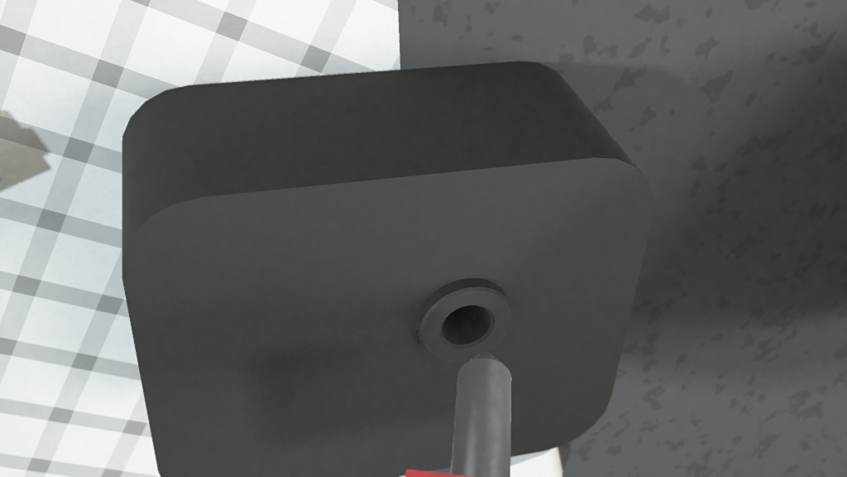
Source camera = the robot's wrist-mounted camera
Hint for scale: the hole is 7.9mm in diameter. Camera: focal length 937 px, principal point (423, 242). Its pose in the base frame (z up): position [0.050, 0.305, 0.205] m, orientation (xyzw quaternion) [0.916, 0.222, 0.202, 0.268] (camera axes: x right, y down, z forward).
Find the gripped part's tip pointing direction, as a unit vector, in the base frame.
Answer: [0.28, 0.18, -0.94]

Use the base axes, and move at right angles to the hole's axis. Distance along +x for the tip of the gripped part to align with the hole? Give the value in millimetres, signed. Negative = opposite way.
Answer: 1.2

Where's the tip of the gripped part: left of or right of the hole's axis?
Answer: right

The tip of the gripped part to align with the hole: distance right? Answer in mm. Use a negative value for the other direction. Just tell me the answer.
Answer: -0.7

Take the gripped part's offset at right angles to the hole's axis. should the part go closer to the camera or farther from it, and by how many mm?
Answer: farther from the camera, 2.1 mm

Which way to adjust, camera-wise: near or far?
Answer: Far.

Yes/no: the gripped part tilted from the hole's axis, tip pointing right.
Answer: yes

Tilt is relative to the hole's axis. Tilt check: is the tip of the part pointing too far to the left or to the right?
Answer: right

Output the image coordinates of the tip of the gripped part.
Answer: (485, 355)

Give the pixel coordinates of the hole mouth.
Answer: (467, 327)

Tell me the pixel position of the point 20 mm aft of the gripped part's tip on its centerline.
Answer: (480, 464)

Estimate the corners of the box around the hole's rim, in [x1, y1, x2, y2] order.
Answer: [442, 307, 491, 346]

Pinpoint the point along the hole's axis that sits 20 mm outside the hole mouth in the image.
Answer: (509, 422)

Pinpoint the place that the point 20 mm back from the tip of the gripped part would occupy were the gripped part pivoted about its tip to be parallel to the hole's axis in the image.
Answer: (532, 461)
